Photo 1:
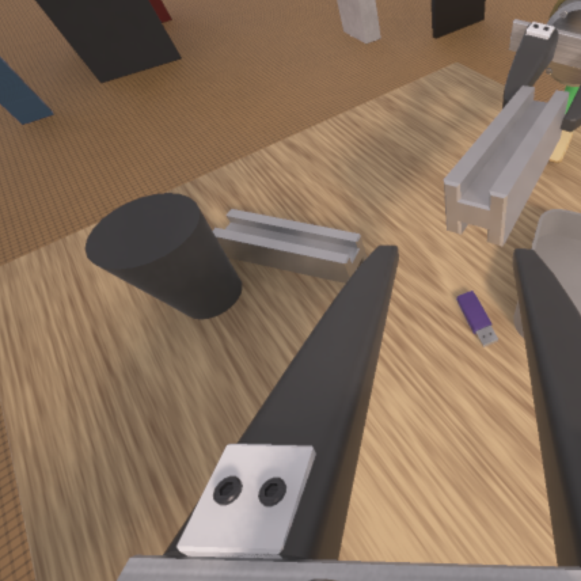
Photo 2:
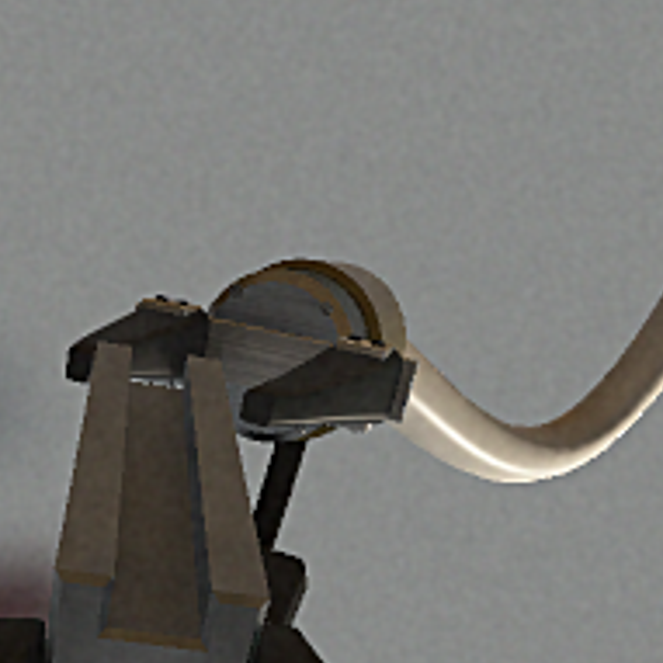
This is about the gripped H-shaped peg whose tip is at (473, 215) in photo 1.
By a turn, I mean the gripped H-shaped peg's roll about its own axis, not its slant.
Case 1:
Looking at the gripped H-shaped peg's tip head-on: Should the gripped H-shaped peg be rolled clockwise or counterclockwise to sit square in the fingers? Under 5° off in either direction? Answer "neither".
clockwise

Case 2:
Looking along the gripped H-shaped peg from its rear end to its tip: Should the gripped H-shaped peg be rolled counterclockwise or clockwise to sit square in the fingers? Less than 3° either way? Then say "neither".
counterclockwise

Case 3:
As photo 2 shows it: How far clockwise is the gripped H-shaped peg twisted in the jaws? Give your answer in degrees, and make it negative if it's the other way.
7
